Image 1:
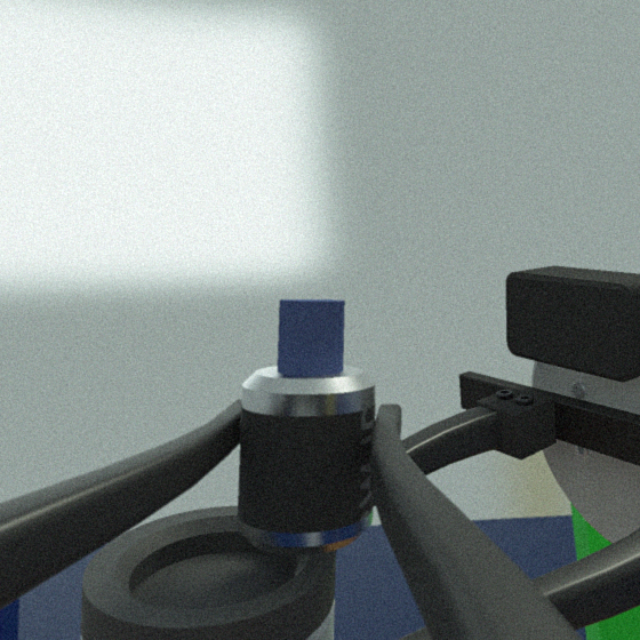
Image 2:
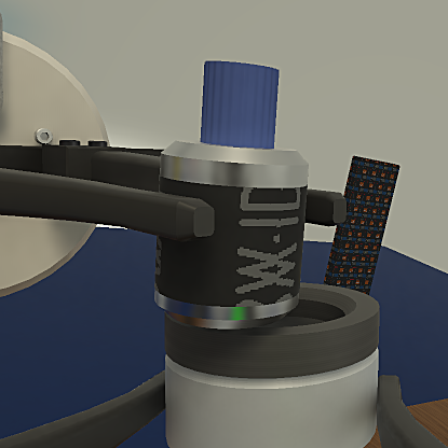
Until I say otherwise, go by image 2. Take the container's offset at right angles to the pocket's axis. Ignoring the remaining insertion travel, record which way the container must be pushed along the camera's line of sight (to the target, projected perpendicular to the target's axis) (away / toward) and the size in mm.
Away, 12 mm
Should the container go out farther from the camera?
Yes
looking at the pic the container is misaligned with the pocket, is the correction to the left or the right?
to the right
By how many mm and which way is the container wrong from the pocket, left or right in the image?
8 mm left
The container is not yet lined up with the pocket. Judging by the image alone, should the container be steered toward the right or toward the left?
Toward the right
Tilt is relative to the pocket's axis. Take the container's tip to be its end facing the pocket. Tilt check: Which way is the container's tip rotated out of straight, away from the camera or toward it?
The tip is rotated 2.6° away from the camera.
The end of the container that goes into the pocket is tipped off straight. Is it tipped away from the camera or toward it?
away
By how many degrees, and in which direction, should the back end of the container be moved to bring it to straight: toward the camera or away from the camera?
2.6°, away from the camera
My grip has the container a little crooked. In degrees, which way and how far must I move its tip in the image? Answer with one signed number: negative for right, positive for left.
-3.3°
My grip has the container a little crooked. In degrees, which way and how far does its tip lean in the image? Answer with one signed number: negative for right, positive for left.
3.3°
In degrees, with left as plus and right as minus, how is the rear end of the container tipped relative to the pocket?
-3.3°
